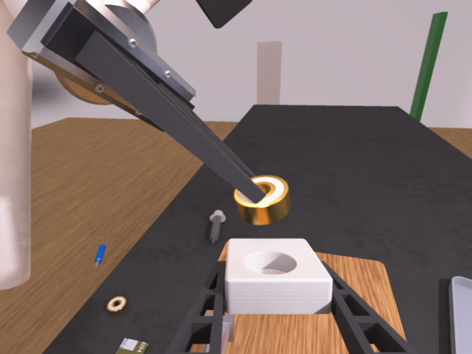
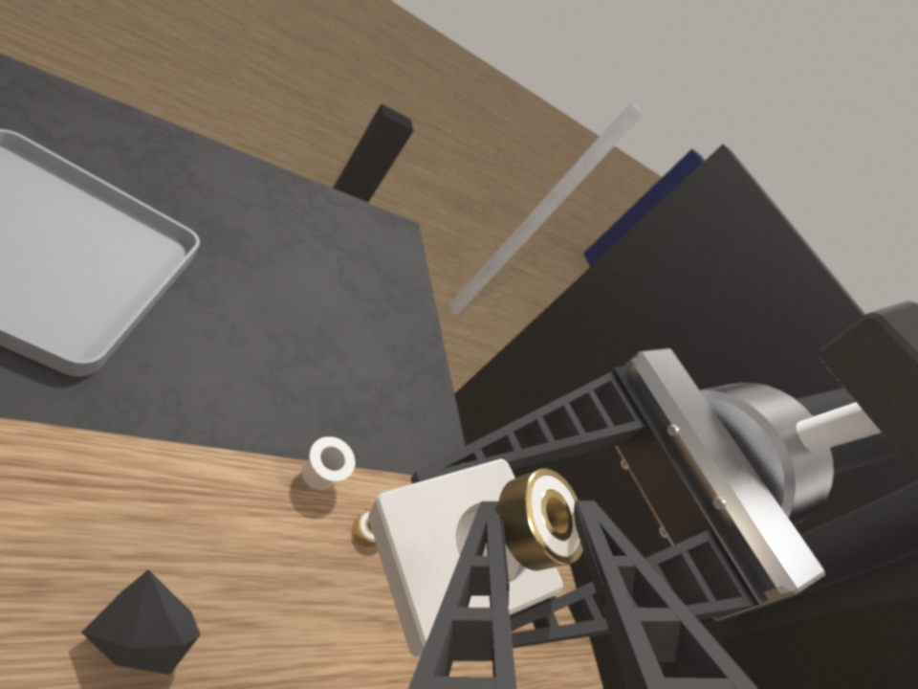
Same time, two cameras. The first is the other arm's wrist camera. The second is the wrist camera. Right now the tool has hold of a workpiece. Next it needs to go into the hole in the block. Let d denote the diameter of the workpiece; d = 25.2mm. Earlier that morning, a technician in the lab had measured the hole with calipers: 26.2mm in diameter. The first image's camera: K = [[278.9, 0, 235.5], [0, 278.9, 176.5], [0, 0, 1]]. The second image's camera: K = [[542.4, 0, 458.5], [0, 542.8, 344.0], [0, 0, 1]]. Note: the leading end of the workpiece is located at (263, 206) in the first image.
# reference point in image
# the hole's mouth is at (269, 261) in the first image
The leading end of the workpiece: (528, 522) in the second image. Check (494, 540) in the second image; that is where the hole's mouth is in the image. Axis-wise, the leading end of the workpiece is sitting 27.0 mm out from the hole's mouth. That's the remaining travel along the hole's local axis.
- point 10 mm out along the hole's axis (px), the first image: (269, 242)
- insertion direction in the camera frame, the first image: [0.00, 0.99, 0.14]
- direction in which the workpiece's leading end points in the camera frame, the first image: [0.20, 0.84, 0.51]
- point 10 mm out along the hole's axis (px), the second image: (505, 530)
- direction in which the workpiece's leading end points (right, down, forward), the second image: [-0.69, 0.42, 0.59]
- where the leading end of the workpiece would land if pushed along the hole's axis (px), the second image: (494, 551)
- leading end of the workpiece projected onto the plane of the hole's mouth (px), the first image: (263, 260)
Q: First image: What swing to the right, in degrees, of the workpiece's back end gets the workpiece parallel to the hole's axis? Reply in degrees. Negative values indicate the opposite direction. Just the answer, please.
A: 9
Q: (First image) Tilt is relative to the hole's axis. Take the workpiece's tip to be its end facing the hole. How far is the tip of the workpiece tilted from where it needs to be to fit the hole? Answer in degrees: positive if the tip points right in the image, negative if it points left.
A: +9°
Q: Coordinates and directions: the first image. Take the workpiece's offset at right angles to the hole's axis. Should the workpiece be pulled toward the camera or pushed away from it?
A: pulled
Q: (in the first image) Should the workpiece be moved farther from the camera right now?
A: No
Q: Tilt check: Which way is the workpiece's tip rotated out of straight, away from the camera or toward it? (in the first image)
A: The tip is rotated 25° away from the camera.
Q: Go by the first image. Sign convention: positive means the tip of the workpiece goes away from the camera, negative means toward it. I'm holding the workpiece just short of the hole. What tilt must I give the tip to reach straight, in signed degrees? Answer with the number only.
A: -25
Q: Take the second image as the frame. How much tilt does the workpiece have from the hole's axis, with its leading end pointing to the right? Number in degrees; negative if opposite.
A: -26
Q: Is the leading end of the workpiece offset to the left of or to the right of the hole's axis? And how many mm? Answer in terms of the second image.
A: 0.0 mm
